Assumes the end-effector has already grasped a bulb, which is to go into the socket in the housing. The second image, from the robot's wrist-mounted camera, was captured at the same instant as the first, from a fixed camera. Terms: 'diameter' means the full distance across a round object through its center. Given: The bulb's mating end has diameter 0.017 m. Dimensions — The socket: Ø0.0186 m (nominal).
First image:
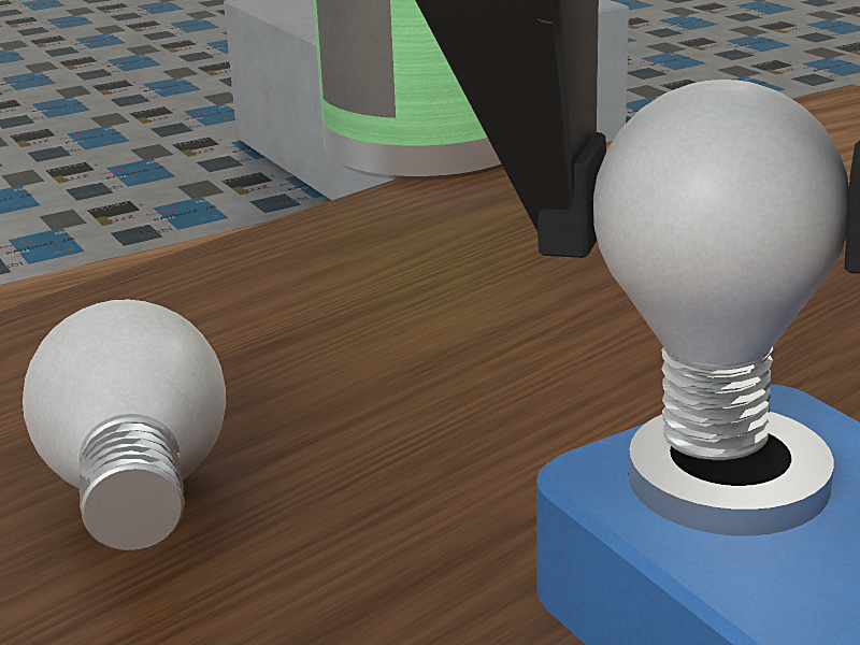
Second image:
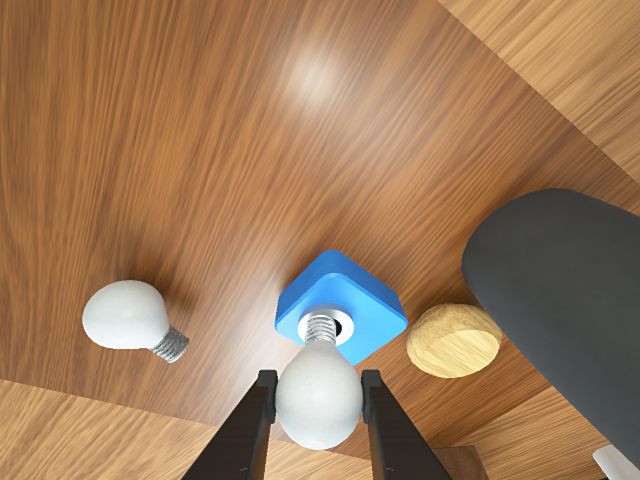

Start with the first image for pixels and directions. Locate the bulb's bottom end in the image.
(715, 435)
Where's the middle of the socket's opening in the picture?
(730, 453)
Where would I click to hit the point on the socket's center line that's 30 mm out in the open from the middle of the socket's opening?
(742, 277)
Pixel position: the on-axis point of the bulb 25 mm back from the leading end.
(717, 291)
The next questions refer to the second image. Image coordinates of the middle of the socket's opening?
(325, 329)
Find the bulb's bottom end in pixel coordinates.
(320, 324)
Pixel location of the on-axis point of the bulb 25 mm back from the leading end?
(319, 366)
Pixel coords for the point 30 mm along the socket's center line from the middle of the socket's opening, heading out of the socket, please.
(328, 380)
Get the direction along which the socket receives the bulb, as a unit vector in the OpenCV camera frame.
[-0.04, -0.52, 0.85]
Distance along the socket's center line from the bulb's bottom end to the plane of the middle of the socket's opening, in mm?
0 mm
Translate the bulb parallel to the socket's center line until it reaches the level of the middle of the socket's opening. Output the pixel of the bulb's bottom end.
(320, 324)
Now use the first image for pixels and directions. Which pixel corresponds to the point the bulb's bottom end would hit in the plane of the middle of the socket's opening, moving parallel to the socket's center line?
(715, 437)
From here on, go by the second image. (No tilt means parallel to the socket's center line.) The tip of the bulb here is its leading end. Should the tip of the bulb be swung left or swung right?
It should be swung left.
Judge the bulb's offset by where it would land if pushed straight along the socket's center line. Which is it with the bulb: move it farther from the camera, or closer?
Move it farther from the camera, 4 mm.
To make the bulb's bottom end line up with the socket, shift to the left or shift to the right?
right
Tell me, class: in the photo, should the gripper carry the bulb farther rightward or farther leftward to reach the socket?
It should carry it farther rightward.
